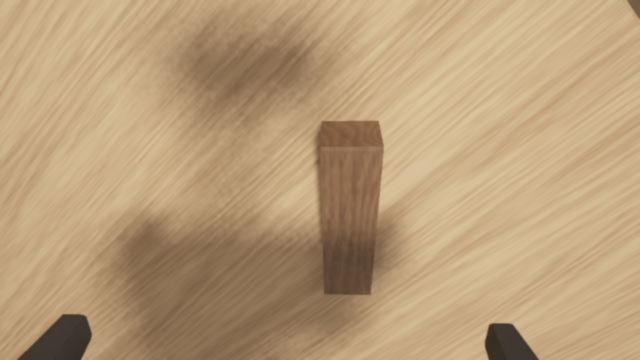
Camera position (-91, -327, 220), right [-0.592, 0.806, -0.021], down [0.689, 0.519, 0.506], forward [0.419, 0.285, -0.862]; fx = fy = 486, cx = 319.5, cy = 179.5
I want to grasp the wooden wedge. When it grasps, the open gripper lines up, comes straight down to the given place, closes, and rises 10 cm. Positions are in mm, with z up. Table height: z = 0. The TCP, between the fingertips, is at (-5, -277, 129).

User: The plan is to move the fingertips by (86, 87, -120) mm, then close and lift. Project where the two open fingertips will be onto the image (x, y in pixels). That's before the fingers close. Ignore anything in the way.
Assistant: (254, 316) and (428, 320)

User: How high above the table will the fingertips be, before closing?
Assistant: 10 mm

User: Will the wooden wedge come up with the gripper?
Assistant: No

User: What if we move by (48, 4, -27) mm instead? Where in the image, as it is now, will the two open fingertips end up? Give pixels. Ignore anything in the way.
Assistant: (80, 347) and (373, 353)
